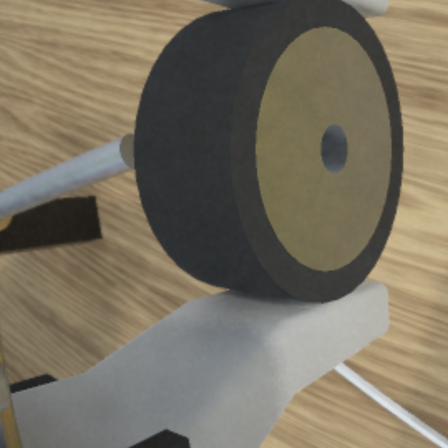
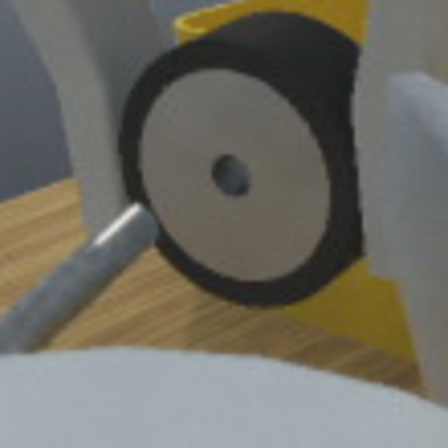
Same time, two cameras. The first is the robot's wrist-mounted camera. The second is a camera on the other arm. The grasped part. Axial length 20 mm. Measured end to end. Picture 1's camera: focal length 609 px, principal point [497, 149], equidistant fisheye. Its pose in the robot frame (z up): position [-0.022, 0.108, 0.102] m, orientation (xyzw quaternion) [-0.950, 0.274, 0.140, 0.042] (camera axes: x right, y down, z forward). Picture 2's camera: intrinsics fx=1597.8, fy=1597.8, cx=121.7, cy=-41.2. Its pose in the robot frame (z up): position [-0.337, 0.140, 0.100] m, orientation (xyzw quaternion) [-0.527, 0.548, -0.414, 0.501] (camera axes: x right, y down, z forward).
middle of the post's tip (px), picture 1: [133, 151]
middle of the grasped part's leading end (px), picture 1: [237, 149]
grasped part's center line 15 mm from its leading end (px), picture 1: [307, 149]
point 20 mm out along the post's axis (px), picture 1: [200, 125]
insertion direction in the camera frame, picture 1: [-0.93, 0.23, 0.28]
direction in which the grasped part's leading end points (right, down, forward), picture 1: [-0.95, 0.00, 0.31]
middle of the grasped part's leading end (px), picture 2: [231, 176]
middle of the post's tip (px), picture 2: [136, 227]
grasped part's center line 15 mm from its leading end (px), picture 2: [276, 148]
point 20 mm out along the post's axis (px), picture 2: [182, 186]
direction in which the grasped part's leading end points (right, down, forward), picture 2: [-0.57, 0.21, -0.79]
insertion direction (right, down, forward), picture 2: [-0.38, 0.19, -0.91]
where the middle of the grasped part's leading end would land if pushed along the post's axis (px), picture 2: [173, 232]
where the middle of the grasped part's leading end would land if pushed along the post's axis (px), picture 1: [140, 181]
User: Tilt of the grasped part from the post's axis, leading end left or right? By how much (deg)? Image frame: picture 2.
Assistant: 13° left
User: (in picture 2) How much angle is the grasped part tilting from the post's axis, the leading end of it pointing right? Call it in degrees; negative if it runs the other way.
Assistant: -13
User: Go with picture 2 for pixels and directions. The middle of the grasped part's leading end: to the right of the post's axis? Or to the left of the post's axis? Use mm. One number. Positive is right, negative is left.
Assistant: 6.0
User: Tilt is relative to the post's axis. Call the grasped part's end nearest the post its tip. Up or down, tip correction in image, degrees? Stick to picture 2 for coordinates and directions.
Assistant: Up 3°
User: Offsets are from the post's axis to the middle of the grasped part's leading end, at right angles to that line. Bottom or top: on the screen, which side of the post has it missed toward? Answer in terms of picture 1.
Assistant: bottom
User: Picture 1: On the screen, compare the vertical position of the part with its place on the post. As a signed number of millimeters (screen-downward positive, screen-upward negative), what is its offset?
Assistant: +5.9 mm
